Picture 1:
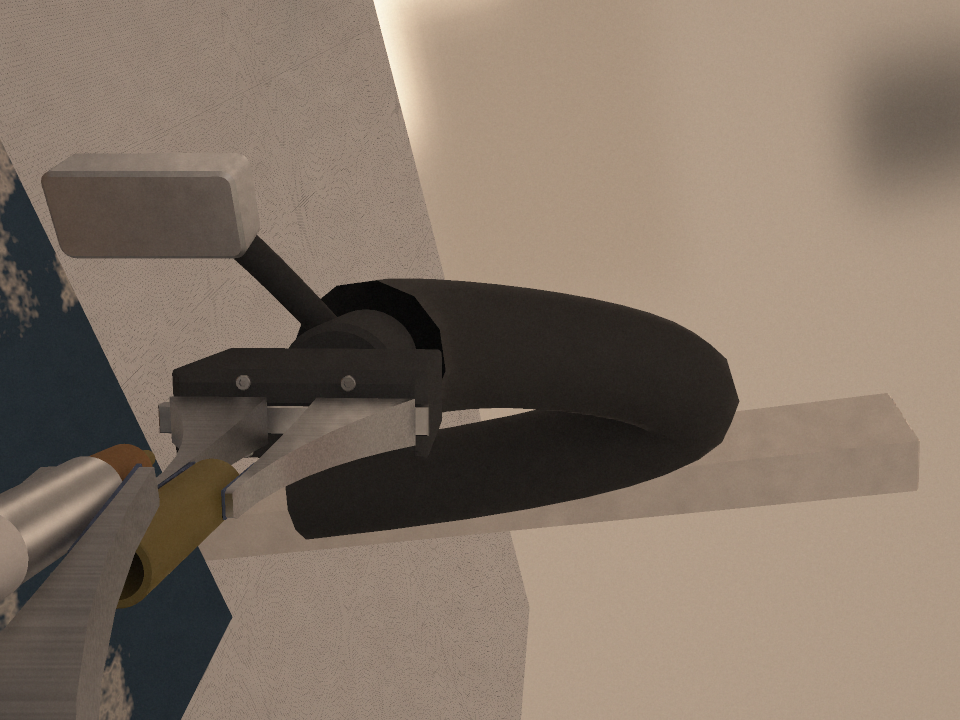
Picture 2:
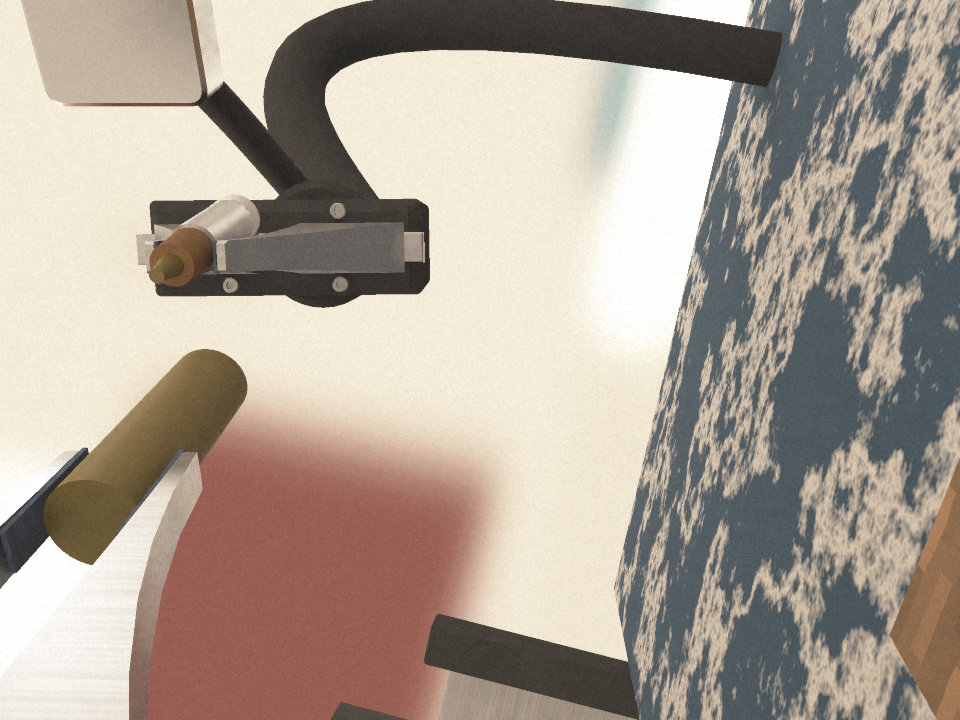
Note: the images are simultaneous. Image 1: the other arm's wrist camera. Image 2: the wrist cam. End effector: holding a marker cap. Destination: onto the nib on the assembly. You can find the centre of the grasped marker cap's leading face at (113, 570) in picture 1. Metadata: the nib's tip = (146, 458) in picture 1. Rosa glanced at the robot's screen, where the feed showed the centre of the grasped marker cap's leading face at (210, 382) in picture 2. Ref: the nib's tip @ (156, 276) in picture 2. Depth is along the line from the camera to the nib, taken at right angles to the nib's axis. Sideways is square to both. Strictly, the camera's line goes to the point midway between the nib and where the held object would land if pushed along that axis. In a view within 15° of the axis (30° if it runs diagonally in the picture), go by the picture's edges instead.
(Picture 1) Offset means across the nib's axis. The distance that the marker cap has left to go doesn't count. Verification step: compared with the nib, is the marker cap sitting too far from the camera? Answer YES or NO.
YES
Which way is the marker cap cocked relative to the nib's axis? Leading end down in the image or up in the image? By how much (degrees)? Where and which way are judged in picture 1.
0 deg
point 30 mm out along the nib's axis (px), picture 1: (212, 419)
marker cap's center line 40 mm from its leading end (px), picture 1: (200, 498)
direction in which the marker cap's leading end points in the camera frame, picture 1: [-0.04, 0.14, -0.99]
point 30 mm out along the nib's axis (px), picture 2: (77, 334)
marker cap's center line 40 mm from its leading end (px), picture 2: (119, 494)
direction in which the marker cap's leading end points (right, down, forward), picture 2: [0.03, -0.39, 0.92]
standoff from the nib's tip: 0.0018 m
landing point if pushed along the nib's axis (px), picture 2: (214, 378)
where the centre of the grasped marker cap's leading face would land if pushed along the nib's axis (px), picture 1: (108, 574)
